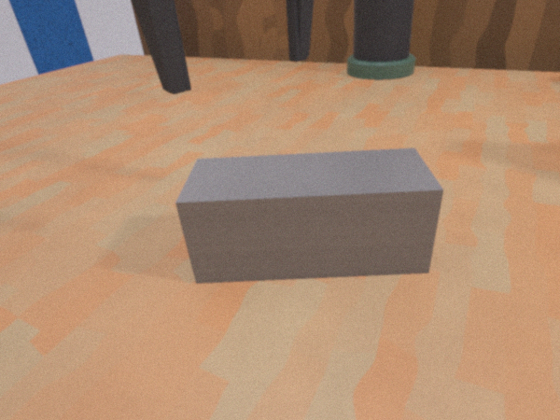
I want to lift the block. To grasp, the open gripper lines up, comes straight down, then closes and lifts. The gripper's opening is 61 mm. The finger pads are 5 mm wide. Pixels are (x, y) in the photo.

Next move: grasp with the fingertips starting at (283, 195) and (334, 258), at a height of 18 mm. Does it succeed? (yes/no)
yes
